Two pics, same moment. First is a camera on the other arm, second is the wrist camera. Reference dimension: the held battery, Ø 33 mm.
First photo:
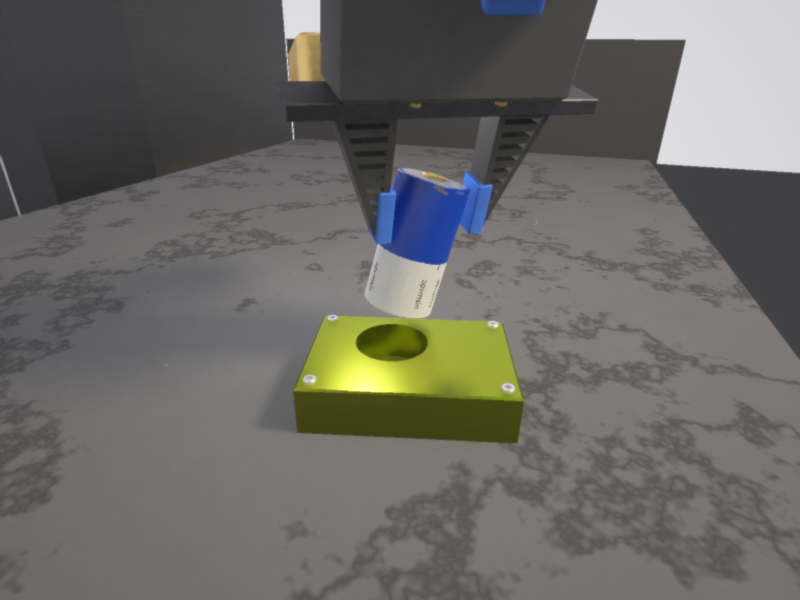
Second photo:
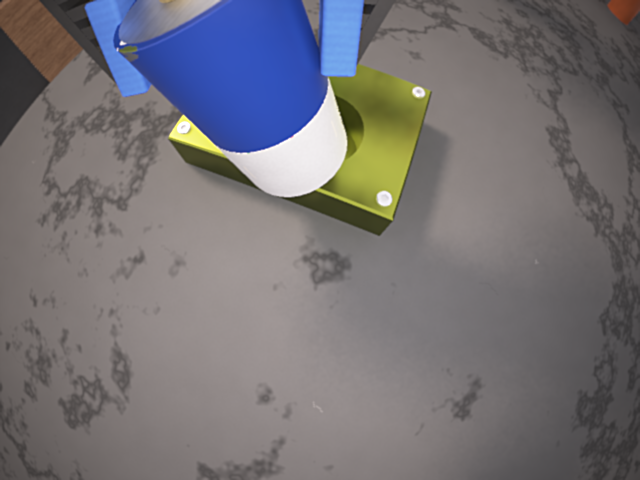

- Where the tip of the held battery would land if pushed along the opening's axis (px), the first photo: (397,323)
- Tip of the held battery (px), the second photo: (294,148)
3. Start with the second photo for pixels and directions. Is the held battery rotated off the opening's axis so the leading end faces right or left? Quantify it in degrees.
Right, 15°
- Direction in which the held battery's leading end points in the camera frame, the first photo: [-0.27, 0.90, 0.36]
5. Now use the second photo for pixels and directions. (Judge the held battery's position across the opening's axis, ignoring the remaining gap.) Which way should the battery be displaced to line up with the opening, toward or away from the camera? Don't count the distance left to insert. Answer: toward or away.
away
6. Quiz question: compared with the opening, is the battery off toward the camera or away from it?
Toward it
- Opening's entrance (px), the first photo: (391,341)
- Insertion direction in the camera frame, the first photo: [-0.01, 0.90, 0.44]
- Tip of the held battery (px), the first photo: (397,302)
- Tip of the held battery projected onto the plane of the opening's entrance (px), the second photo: (295,164)
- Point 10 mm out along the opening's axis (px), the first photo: (392,322)
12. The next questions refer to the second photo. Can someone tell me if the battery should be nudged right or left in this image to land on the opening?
It should be nudged right.
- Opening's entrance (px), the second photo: (318,126)
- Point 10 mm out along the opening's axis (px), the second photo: (319,110)
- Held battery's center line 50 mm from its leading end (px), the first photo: (427,202)
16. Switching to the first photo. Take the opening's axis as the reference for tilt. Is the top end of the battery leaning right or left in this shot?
Right.
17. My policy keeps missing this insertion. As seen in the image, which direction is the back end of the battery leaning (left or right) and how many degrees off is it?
Right, 15 degrees
